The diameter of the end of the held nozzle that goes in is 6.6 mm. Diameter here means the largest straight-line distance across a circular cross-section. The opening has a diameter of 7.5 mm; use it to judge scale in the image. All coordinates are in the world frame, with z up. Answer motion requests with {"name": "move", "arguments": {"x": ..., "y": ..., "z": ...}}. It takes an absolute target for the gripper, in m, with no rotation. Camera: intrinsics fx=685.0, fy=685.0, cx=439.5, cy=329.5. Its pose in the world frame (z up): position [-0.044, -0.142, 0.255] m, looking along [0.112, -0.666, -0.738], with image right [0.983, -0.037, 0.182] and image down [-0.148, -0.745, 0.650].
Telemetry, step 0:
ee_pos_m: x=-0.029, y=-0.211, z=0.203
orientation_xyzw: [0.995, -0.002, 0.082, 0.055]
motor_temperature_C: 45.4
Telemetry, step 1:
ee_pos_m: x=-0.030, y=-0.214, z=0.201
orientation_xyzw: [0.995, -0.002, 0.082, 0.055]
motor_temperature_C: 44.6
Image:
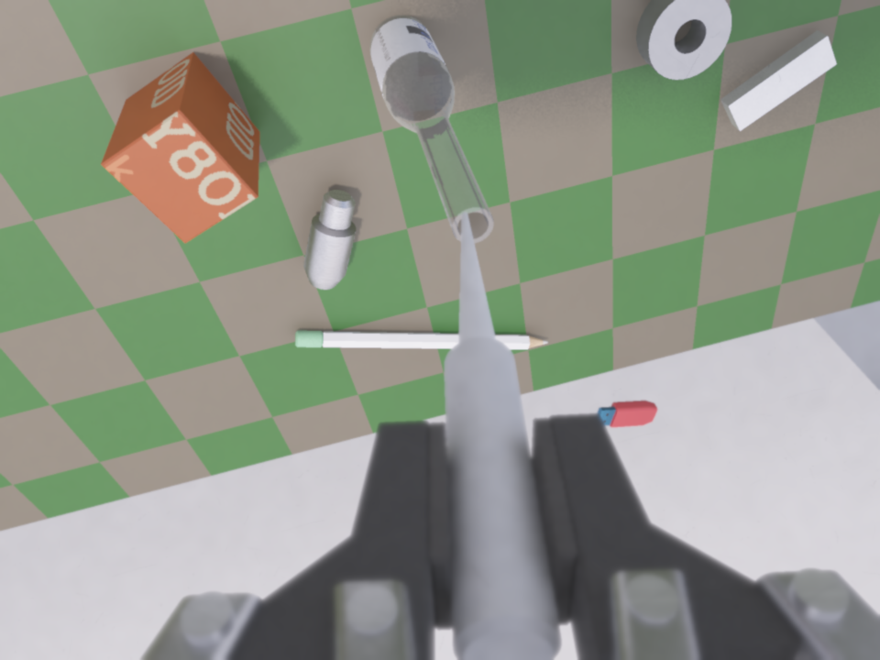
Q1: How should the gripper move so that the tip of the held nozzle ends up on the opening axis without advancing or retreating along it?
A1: {"name": "move", "arguments": {"x": -0.027, "y": -0.222, "z": 0.201}}
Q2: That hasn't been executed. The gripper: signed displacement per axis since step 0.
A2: x=-0.001, y=-0.003, z=-0.002
